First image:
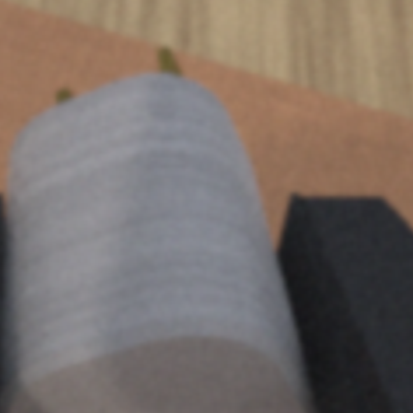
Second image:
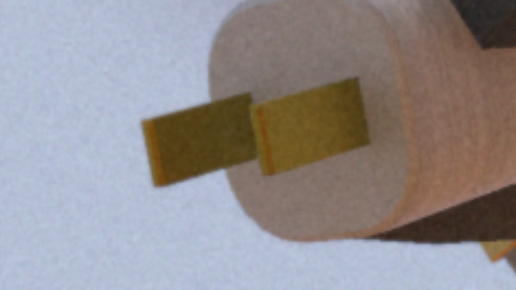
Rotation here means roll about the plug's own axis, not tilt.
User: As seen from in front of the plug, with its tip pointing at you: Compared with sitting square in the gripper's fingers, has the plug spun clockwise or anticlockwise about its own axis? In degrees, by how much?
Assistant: Clockwise, 27°
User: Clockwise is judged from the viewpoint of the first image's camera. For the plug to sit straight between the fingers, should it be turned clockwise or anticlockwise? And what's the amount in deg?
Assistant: Clockwise, 27°
